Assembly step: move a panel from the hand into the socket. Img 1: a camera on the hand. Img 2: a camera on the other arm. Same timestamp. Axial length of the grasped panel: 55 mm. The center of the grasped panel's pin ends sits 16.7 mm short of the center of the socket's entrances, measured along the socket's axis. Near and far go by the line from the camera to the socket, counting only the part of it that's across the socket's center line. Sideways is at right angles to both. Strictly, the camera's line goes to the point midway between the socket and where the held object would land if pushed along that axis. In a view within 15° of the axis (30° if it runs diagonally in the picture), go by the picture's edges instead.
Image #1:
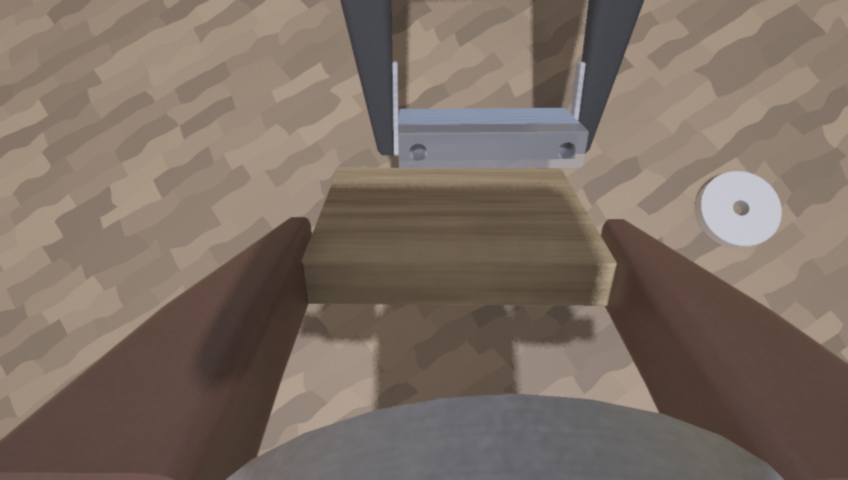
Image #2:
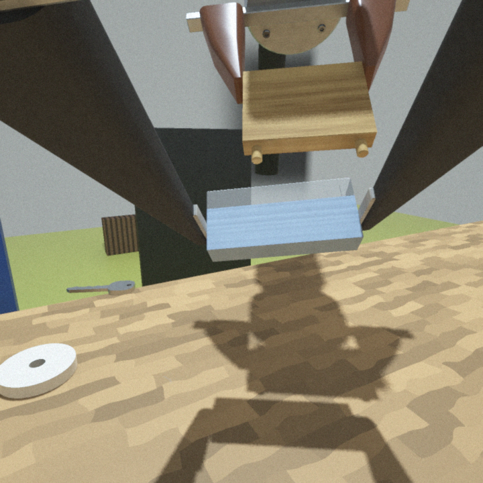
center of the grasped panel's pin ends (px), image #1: (448, 173)
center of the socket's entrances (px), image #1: (493, 151)
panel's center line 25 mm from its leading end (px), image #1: (451, 213)
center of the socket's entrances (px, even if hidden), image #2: (277, 192)
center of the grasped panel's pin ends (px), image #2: (309, 158)
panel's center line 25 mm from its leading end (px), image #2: (305, 117)
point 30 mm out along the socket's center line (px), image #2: (271, 138)
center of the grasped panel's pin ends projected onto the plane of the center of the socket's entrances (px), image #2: (314, 189)
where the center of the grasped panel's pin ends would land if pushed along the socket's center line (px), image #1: (443, 153)

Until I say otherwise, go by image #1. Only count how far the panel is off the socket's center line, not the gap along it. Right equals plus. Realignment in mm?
15 mm

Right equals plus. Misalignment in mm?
-15 mm

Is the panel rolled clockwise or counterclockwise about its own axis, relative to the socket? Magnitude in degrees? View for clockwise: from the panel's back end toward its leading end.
0°

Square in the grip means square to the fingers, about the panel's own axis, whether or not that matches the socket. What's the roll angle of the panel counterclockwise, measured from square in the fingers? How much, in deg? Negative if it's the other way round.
0

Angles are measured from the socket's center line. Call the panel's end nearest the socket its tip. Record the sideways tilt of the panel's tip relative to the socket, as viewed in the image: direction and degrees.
Right, 3°

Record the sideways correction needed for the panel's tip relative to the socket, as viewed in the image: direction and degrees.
Left, 3°
